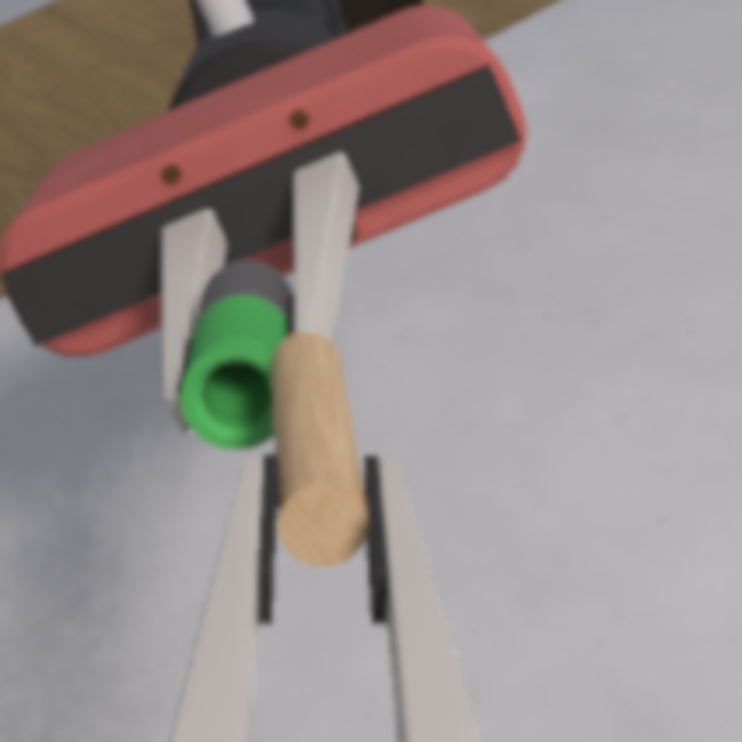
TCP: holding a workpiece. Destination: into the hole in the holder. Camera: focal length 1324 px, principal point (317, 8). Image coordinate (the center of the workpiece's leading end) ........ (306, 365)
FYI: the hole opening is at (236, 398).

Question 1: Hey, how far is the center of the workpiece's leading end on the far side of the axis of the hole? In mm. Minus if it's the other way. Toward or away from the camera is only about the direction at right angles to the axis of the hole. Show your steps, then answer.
Leading end at (306, 365), hole at (236, 398)
Gap along the axis ≈ 0.4 mm
Pushed straight in, it lands at (306, 363)
Its miss has a component of 38.4 px towards the camera
Scale that way ≈ 5.95 px/mm
Offset = 38.4 / 5.95 = 6.5 mm
Answer: -6.5
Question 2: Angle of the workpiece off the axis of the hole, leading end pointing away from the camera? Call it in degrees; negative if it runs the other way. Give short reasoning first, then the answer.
If it were straight, the workpiece would be seen about 24° from end-on
It's seen about 24° from end-on
Its back end leans 24 - 24 = 0°
Answer: 0
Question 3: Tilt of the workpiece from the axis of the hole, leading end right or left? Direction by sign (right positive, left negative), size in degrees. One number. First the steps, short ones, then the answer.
Leading end at (306, 365)
30 mm back along its center line: (316, 456)
If it were straight, that would be at (306, 456)
The difference has a component of 10.2 px right
At about 7.34 px/mm, that's 10.2 / 7.34 = 1.4 mm
Its back end leans asin(1.4 / 30) = 3° that way, so its leading end points left
Answer: -3
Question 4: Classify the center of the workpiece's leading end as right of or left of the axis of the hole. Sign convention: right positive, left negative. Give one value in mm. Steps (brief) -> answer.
Leading end at (306, 365), hole at (236, 398)
Gap along the axis ≈ 0.4 mm
Pushed straight in, it lands at (306, 363)
Its miss has a component of 67.3 px right
Scale that way ≈ 6.28 px/mm
Offset = 67.3 / 6.28 = 10.7 mm
Answer: 10.7
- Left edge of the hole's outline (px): (201, 396)
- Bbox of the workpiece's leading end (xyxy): [271, 331, 341, 398]
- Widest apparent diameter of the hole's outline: 71 px
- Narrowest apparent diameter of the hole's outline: 67 px
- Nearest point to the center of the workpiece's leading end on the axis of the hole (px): (236, 399)
